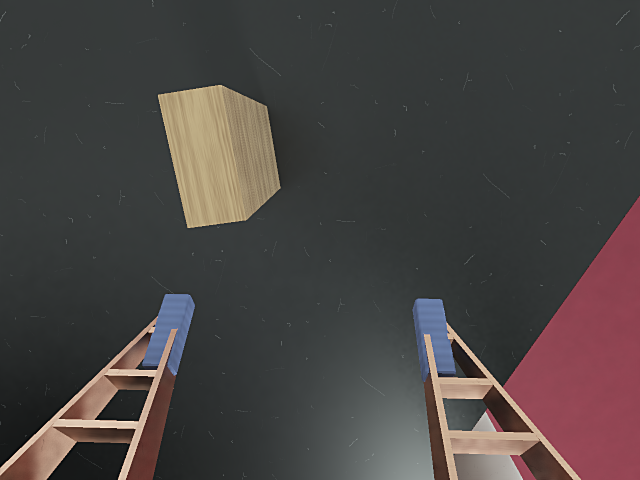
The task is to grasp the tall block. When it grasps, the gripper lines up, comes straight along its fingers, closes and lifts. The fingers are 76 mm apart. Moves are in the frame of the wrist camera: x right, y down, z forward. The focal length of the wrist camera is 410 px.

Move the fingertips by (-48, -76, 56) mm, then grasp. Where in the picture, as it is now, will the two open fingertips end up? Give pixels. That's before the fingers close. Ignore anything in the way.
(130, 126) and (287, 127)

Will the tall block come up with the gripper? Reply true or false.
true
